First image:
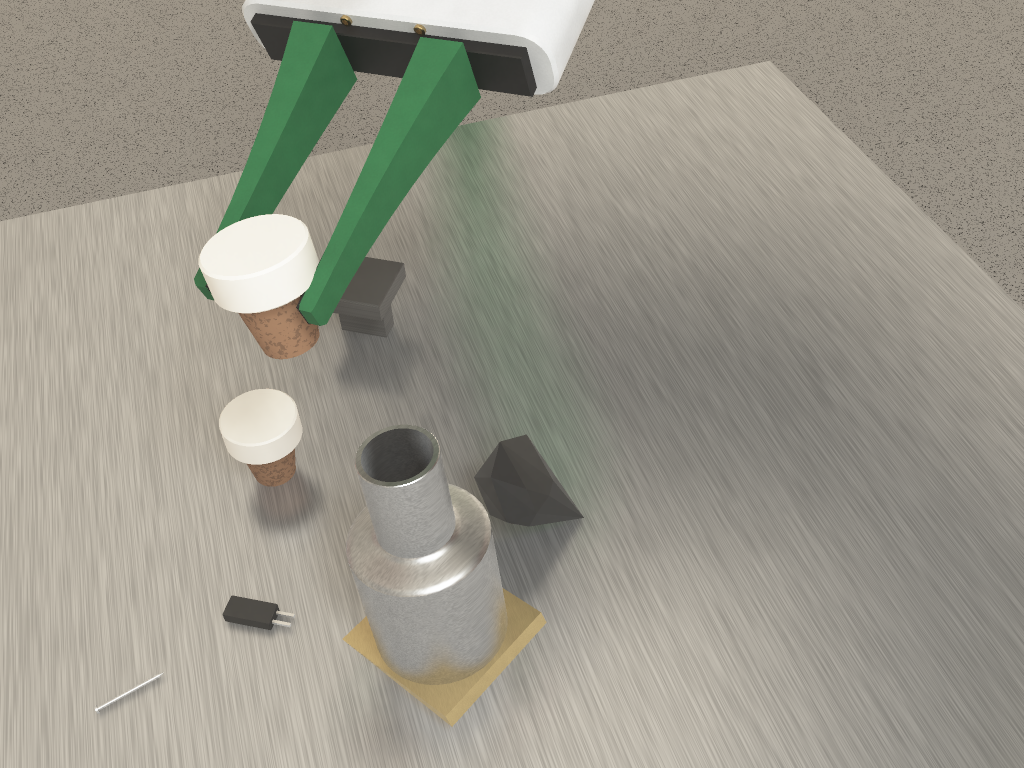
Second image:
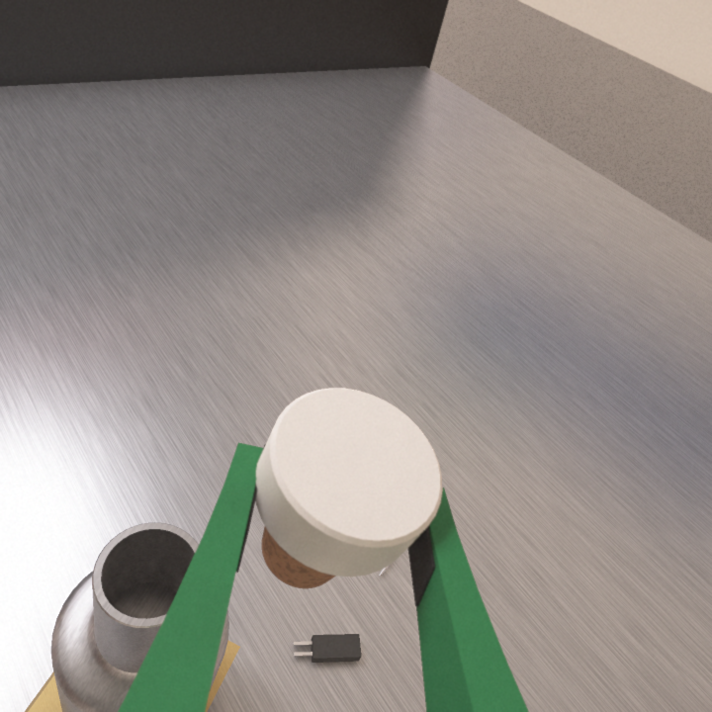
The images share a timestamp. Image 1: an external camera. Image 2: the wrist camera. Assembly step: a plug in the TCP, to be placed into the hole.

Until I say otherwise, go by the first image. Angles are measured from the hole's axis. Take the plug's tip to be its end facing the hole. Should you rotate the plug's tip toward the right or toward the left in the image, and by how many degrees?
Toward the left, 3°

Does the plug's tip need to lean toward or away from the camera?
It needs to lean away from the camera.

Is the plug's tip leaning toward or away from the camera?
It's leaning toward the camera.

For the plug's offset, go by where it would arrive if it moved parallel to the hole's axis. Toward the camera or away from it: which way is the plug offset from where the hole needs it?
Away

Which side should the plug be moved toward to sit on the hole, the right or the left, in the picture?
right
